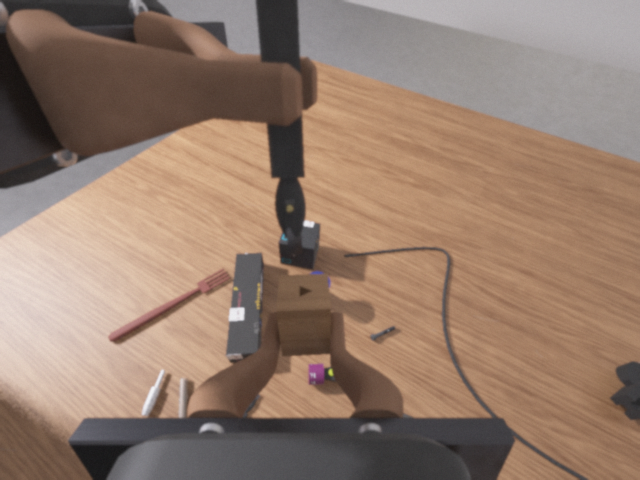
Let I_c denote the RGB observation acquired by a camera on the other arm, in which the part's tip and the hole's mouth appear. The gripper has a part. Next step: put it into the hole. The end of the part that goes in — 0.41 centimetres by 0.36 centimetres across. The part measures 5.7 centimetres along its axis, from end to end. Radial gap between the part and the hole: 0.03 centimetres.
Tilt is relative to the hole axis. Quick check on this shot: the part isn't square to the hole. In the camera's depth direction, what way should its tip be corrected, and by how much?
Away from the camera, 11°
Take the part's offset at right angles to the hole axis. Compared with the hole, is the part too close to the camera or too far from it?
Too close
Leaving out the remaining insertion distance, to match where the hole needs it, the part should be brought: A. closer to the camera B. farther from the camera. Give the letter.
B
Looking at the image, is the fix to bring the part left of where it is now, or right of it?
The fix is to bring it right.
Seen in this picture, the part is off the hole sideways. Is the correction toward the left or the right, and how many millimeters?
Toward the right, 2.3 mm
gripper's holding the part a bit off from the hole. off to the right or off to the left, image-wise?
to the left
